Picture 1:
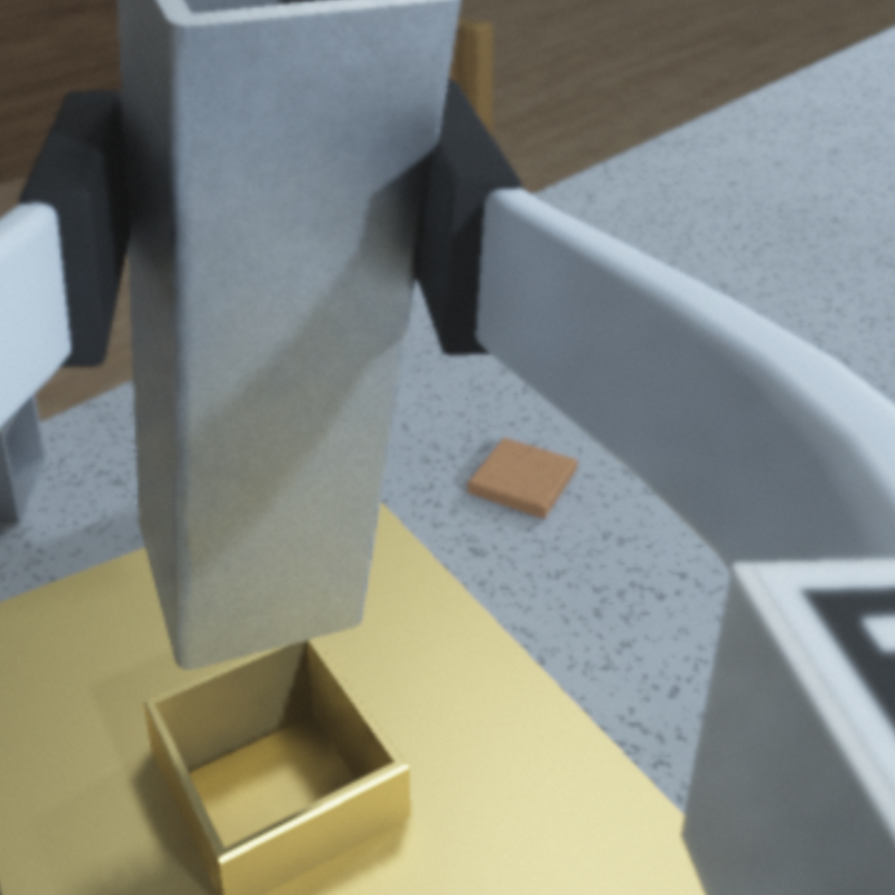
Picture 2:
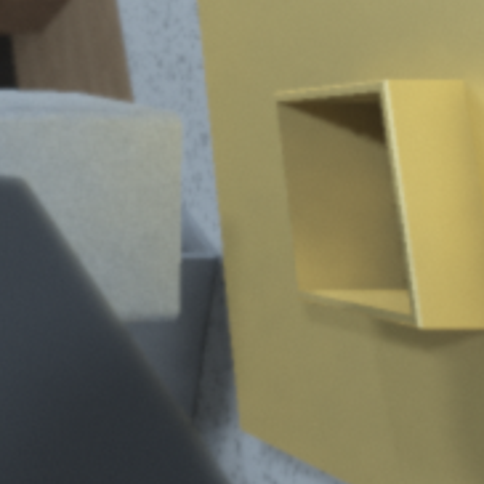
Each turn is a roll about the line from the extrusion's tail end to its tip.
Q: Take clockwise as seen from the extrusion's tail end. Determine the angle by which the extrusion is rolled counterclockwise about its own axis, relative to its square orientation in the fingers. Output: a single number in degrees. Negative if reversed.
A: 16

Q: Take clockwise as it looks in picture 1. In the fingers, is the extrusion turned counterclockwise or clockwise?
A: Counterclockwise
